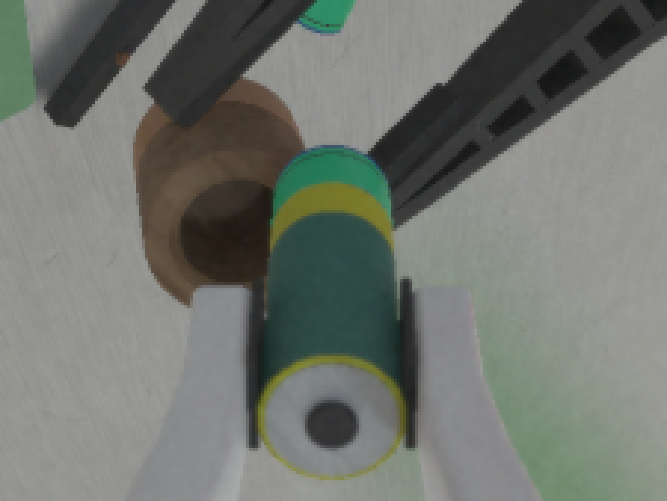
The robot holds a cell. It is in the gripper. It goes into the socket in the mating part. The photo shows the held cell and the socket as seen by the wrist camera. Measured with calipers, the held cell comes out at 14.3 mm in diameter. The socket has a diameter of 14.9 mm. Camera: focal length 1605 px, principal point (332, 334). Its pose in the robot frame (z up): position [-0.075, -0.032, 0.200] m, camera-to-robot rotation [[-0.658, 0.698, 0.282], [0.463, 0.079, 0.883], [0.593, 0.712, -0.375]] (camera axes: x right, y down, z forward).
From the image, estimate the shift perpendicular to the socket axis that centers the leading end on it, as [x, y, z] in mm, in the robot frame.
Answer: [13.4, -2.1, -1.8]
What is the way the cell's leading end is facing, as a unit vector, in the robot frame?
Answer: [-0.11, 0.72, -0.68]
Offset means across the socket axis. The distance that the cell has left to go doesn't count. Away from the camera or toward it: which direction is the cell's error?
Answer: Toward the camera.
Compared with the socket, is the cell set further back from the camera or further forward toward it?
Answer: Further forward
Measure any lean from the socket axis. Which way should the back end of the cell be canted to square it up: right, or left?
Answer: It should be canted right.
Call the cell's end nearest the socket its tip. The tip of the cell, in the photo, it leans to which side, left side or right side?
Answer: right
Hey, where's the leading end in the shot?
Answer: (332, 197)
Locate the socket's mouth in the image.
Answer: (238, 237)
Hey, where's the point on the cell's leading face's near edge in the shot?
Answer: (317, 145)
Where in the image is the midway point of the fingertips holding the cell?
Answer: (332, 318)
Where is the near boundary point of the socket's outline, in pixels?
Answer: (221, 186)
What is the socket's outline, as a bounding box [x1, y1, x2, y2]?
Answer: [180, 184, 295, 288]
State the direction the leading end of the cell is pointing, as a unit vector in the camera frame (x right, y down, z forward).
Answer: [0.00, -0.50, 0.87]
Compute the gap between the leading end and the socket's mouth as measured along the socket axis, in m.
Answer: 0.007
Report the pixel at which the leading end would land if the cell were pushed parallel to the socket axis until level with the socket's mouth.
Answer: (322, 173)
